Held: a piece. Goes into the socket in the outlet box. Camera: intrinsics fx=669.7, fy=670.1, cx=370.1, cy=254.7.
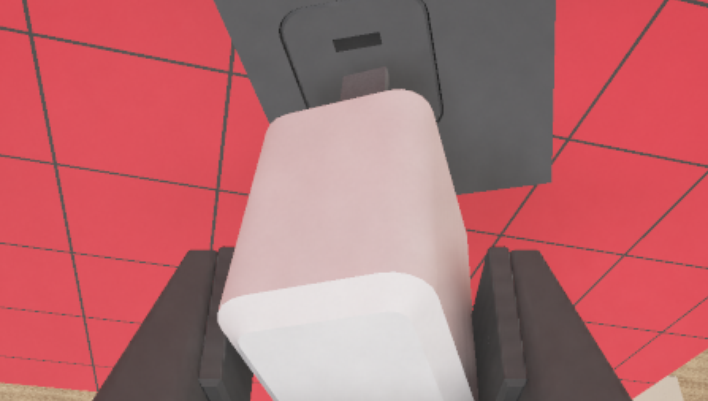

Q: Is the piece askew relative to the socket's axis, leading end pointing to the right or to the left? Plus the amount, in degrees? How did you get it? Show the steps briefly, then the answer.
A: Leading end at (378, 111)
30 mm back along its center line: (368, 257)
If it were straight, that would be at (380, 282)
The difference has a component of 12.5 px to the left
At about 8.34 px/mm, that's 12.5 / 8.34 = 1.5 mm
Its back end leans asin(1.5 / 30) = 3° that way, so its leading end points to the right
=> 3° right

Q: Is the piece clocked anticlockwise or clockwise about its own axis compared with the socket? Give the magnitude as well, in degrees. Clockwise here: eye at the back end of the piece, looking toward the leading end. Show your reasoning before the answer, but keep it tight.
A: Across its leading end, its midline runs from (358, 115) to (399, 106)
Matched to the socket, that would run from (358, 114) to (399, 108)
So it's rolled about 5° anticlockwise
=> 5° anticlockwise

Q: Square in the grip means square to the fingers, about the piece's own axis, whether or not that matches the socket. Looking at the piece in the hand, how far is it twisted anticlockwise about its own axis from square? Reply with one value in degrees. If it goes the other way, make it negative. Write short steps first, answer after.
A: Across its leading end, its midline runs from (358, 115) to (399, 106)
Square in the fingers, that would run from (357, 110) to (400, 111)
So it's rolled about 17° anticlockwise
=> 17

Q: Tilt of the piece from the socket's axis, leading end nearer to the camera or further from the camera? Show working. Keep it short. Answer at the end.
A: Leading end at (378, 111)
30 mm back along its center line: (368, 257)
If it were straight, that would be at (380, 282)
The difference has a component of 22.4 px nearer to the camera
At about 4.59 px/mm, that's 22.4 / 4.59 = 4.9 mm
Its back end leans asin(4.9 / 30) = 9° that way, so its leading end points further from the camera
=> Further

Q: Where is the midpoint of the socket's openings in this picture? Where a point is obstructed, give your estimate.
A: (366, 75)

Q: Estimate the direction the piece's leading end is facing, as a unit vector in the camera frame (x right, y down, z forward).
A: [0.05, -0.72, 0.69]

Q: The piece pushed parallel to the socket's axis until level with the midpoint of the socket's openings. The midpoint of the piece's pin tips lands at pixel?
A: (378, 74)
